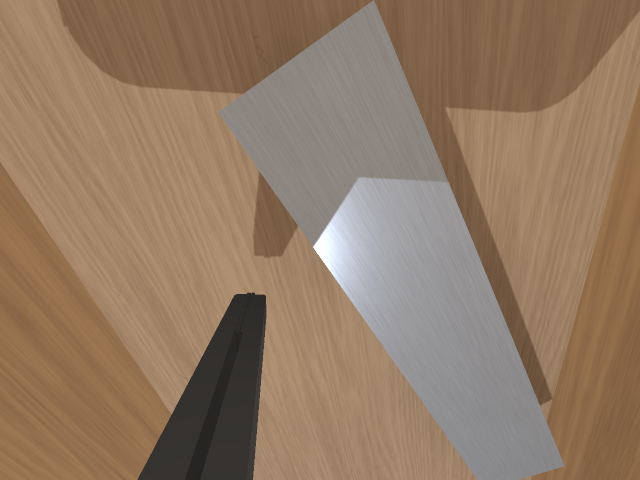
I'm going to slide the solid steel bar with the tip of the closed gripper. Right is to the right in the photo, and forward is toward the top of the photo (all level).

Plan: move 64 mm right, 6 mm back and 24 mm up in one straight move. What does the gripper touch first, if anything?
Nothing

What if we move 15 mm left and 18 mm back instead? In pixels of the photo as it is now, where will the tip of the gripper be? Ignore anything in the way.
(217, 340)
